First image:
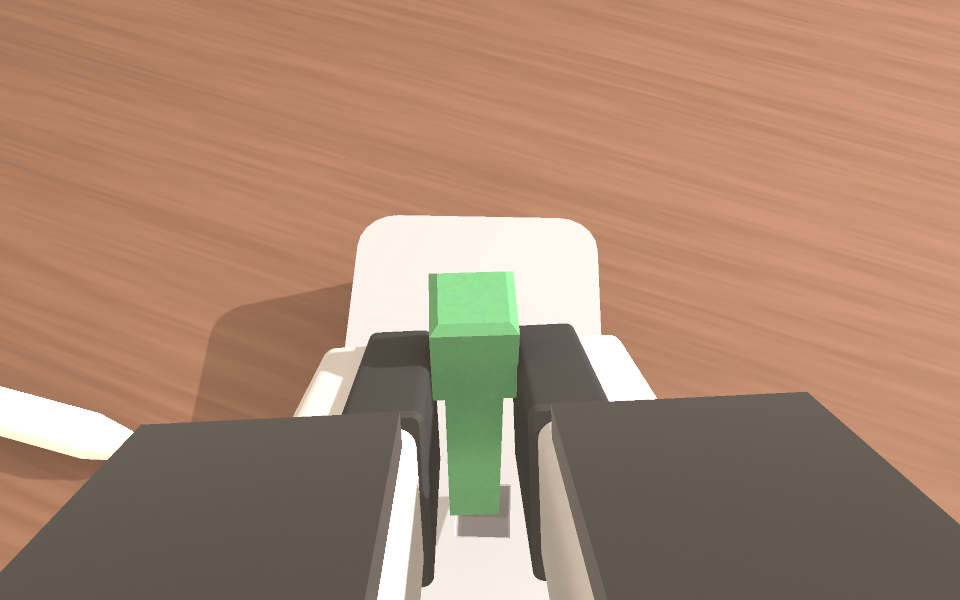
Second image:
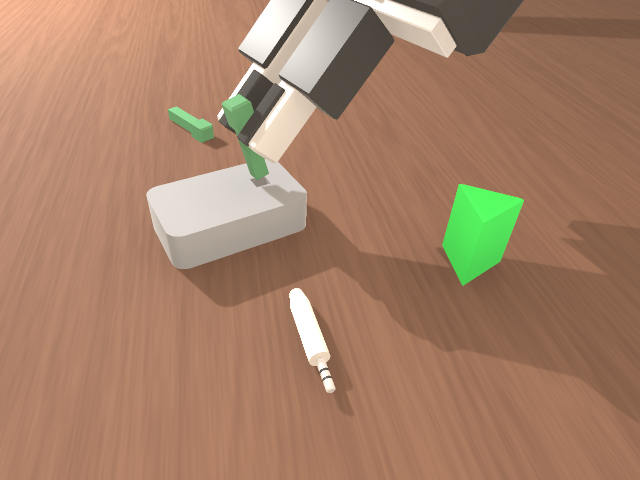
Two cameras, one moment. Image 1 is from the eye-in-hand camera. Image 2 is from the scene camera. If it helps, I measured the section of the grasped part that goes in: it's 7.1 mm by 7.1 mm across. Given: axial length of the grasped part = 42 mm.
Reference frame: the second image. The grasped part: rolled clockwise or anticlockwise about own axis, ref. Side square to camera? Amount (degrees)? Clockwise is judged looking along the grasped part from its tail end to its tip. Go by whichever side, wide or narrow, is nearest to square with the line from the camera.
Can't tell exactly from this view: somewhere between 2° clockwise and 29° anticlockwise. I'd look again from closer, or from another side.
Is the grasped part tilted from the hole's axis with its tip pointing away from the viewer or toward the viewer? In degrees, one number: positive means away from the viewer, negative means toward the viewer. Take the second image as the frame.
5
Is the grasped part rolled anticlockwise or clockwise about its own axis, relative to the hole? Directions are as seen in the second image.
Anticlockwise
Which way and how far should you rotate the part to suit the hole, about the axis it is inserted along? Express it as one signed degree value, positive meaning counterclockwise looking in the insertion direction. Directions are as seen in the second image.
-5°
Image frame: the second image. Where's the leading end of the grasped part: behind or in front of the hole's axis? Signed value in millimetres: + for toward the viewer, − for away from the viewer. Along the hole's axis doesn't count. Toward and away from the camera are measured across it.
1.6
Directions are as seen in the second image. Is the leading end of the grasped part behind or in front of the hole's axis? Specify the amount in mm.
In front, 1.6 mm
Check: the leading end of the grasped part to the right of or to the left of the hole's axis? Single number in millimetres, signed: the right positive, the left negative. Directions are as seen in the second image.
-0.2
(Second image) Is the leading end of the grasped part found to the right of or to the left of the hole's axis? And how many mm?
Left, 0.2 mm
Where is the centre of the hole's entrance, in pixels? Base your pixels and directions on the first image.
[482, 510]
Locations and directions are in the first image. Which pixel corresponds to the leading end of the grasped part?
[473, 494]
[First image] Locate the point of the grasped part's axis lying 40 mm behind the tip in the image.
[472, 308]
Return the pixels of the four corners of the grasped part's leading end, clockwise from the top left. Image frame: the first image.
[451, 477], [493, 475], [495, 512], [452, 514]
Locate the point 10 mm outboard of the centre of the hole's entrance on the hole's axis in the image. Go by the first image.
[481, 490]
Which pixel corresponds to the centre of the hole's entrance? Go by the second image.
[260, 181]
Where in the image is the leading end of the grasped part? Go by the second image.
[259, 174]
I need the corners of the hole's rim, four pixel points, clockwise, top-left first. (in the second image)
[250, 179], [264, 175], [271, 182], [256, 186]
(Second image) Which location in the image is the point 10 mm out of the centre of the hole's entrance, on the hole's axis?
[259, 164]
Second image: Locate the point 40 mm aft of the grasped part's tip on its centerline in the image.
[236, 104]
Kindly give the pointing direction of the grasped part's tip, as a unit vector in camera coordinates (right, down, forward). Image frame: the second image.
[0.18, 0.68, 0.71]
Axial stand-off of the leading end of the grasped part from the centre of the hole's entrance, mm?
5.0 mm
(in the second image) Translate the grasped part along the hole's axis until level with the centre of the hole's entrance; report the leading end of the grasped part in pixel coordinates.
[260, 182]
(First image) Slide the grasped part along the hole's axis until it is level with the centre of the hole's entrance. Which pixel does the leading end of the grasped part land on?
[474, 504]
